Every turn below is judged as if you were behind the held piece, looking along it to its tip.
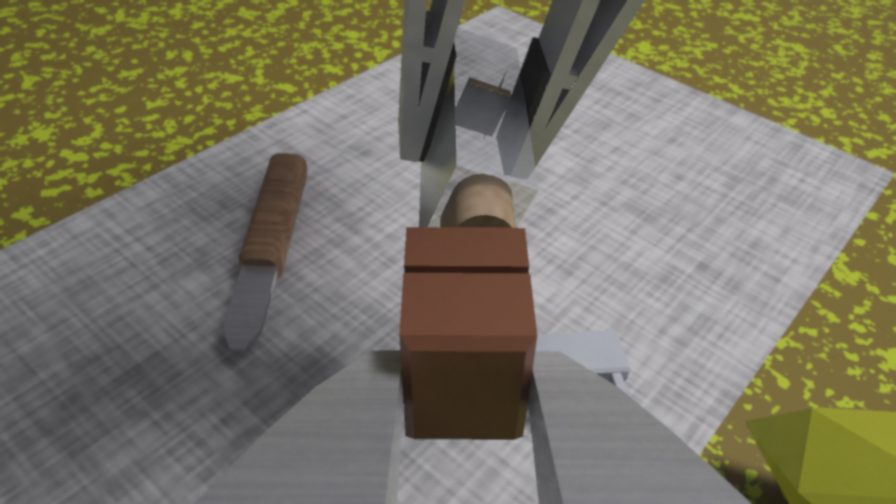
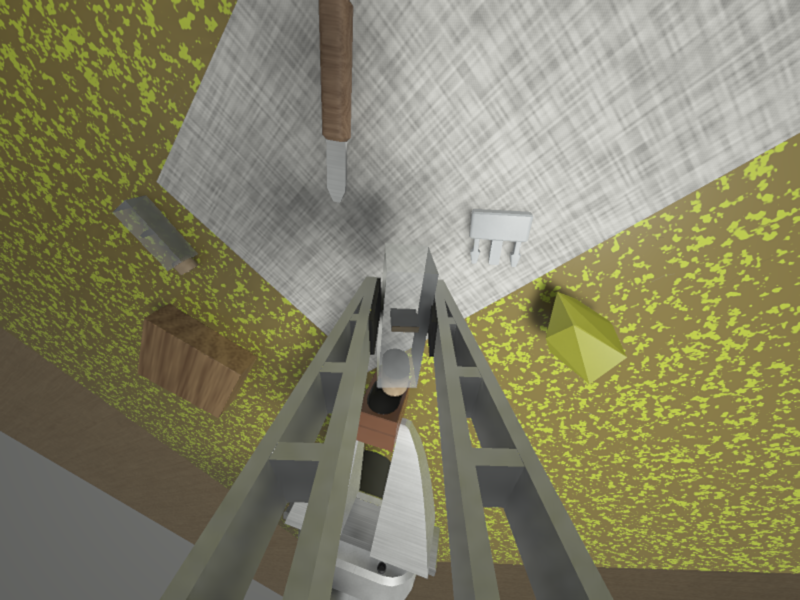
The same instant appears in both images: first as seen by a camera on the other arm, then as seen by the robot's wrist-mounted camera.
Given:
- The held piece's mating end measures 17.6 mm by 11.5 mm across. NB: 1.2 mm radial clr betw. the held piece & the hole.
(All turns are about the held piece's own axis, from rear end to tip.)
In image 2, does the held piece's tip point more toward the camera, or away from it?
away
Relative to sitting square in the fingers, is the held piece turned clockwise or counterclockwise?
counterclockwise
